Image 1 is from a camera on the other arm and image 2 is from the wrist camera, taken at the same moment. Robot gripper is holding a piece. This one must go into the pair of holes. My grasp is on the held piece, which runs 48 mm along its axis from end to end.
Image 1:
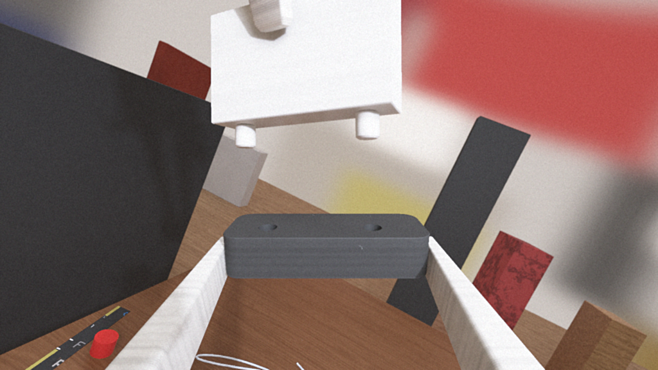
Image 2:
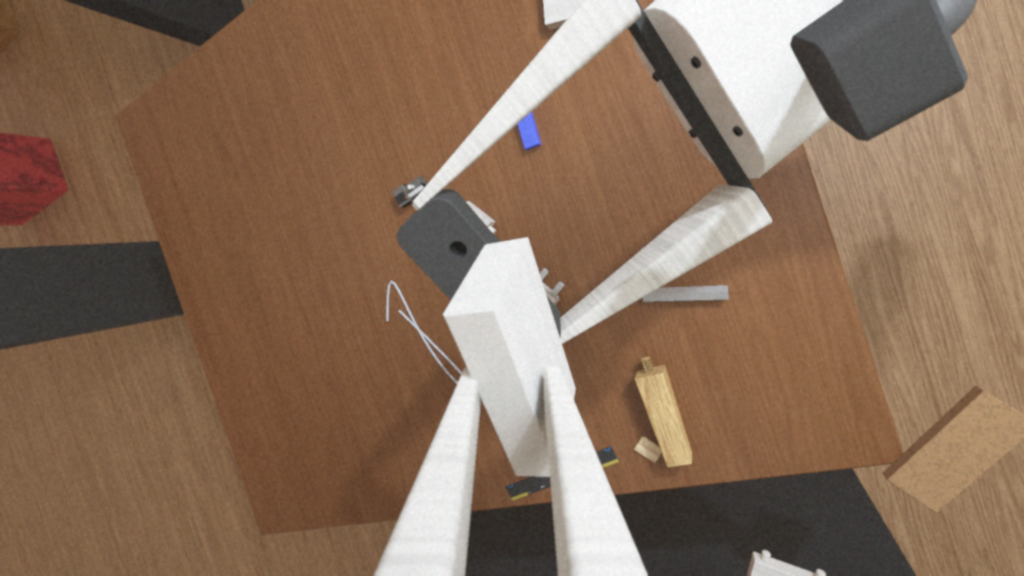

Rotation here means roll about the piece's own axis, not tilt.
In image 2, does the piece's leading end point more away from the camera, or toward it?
Away
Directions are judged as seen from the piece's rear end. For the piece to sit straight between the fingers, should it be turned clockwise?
Yes
